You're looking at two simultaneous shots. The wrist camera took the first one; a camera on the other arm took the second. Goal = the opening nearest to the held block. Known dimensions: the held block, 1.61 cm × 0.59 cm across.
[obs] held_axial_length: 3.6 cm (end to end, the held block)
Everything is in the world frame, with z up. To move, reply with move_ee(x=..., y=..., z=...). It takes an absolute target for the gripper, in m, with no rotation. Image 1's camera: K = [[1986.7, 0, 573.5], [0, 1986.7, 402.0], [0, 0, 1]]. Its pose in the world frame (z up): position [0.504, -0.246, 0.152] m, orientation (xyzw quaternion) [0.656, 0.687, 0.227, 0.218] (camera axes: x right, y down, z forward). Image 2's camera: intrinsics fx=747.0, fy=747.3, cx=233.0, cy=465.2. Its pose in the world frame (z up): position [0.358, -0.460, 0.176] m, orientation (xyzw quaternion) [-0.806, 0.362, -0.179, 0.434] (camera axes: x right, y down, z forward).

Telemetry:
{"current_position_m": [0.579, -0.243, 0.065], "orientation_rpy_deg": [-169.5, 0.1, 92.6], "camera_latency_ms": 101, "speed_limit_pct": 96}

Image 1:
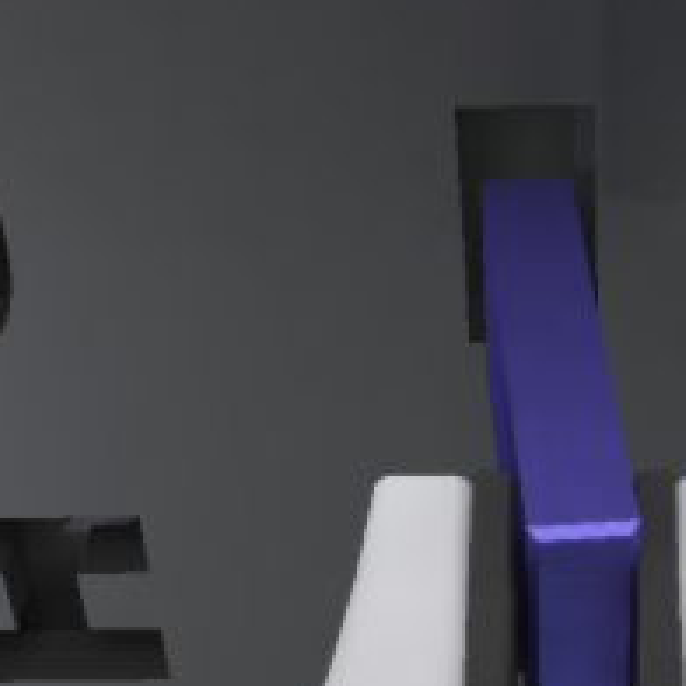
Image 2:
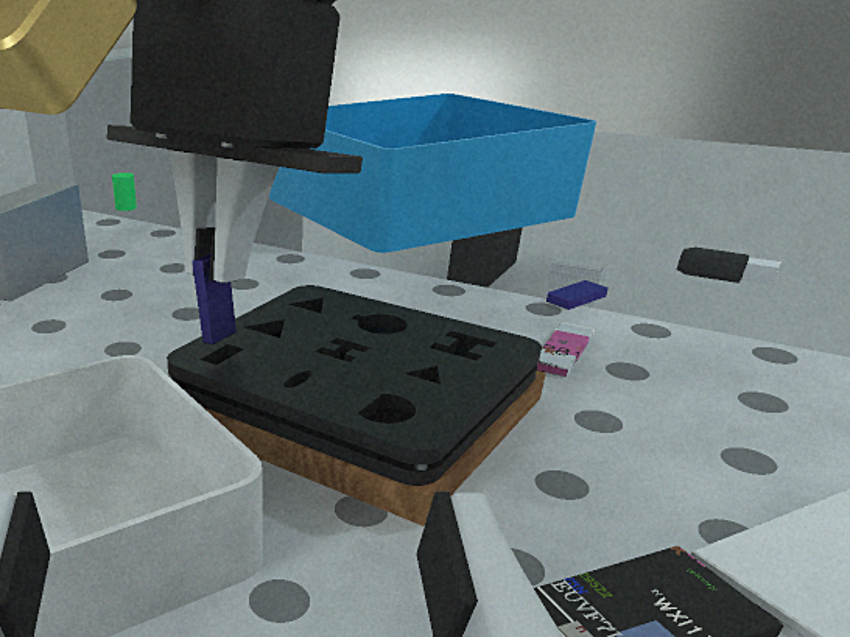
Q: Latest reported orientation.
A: [-169.5, 0.1, 92.6]

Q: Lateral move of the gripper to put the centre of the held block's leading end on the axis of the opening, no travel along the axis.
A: move_ee(x=0.580, y=-0.243, z=0.065)
